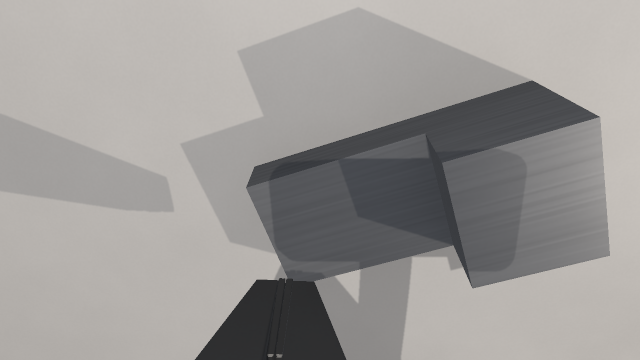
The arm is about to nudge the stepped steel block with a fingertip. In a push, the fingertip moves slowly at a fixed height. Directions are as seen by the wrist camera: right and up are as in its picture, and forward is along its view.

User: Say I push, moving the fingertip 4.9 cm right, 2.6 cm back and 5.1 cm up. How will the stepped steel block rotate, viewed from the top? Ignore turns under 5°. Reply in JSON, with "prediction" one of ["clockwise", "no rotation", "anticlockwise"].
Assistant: {"prediction": "clockwise"}
